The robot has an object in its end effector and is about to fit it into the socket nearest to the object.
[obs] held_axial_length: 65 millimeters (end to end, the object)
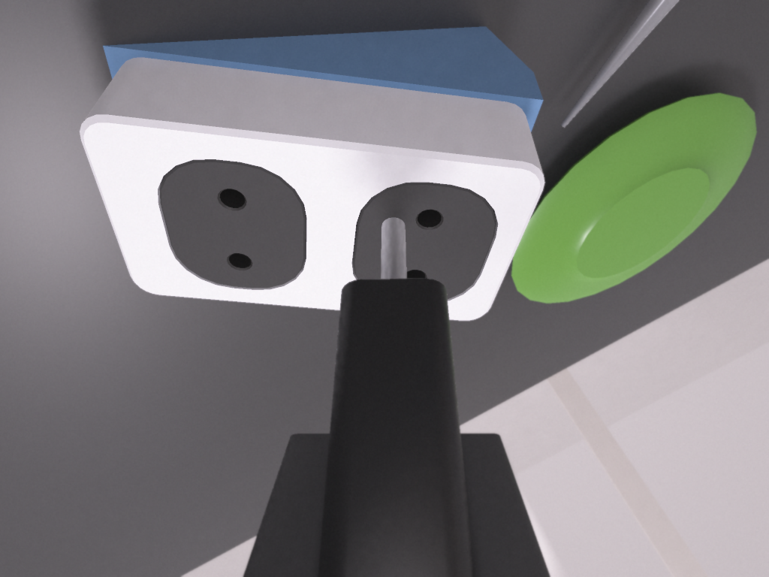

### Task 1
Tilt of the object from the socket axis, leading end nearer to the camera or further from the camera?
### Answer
Further
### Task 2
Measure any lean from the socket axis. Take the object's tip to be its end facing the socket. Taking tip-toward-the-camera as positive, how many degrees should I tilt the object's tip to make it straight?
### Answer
2 degrees
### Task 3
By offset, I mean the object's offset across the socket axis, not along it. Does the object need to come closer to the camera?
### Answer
No.
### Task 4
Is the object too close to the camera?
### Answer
Yes.
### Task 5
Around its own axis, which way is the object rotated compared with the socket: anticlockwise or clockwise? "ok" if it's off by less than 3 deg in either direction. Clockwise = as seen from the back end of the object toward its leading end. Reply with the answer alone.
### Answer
Anticlockwise
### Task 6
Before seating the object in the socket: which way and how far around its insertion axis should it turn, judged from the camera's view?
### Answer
clockwise 8°
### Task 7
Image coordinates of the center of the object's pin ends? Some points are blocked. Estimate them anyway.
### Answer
[393, 260]
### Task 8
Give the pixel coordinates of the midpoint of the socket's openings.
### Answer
[421, 250]
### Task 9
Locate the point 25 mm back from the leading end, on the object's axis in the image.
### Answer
[394, 365]
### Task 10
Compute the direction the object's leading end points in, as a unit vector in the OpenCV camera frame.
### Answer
[0.01, -0.74, 0.67]
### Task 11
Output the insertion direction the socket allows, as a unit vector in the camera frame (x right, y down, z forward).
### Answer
[0.01, -0.76, 0.65]
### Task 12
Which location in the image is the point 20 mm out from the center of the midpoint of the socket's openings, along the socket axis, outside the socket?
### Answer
[425, 320]
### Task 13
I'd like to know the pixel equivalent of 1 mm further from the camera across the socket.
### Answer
3.1
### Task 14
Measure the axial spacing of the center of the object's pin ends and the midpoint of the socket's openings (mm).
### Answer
12.3 mm
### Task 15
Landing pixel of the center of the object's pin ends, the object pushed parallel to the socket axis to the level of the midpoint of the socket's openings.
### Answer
[393, 219]
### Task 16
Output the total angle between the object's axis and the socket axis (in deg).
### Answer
2 deg
